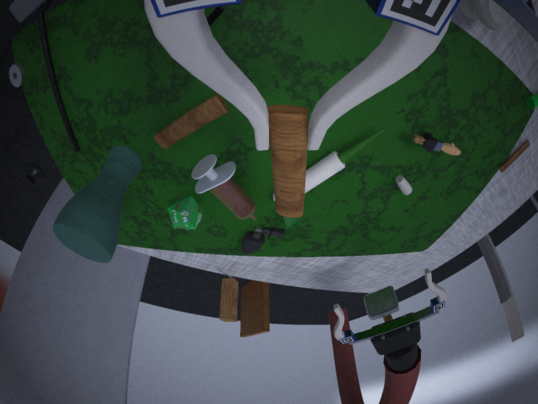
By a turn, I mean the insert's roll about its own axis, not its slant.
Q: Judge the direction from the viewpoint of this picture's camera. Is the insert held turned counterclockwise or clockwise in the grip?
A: Clockwise
